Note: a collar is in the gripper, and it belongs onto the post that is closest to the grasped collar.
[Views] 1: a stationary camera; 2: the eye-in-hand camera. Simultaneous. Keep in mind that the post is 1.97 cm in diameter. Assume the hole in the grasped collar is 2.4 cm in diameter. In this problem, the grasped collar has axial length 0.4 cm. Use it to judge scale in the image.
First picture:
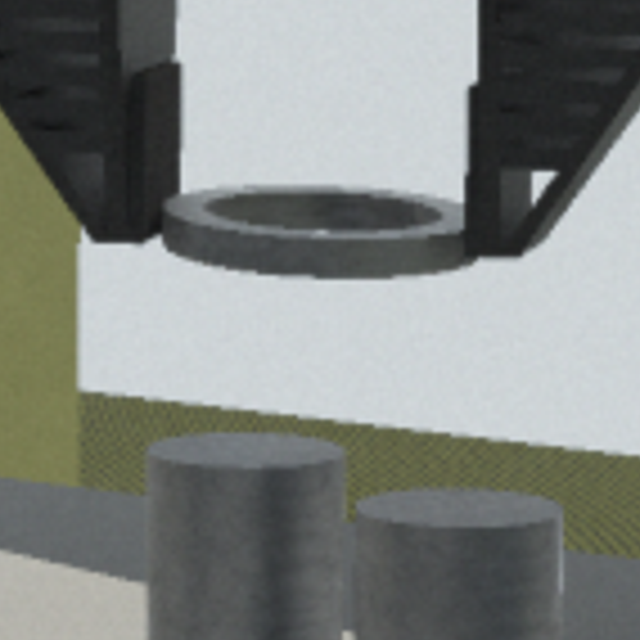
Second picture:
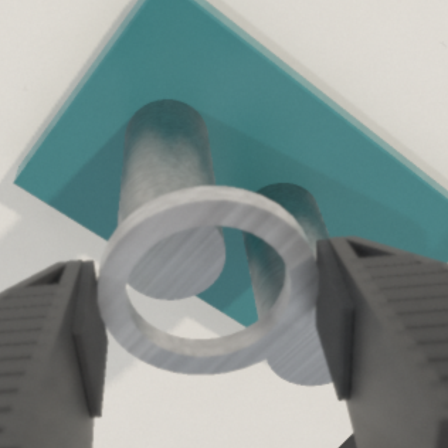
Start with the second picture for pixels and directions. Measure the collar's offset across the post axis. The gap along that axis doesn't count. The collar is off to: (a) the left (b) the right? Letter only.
b
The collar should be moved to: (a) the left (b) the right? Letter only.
a
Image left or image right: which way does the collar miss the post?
Image right
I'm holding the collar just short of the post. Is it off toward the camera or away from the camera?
It's off toward the camera.
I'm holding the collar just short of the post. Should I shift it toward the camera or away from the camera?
I should shift it away from the camera.
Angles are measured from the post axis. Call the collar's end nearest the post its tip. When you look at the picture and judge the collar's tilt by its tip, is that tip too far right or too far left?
The tip is too far left.
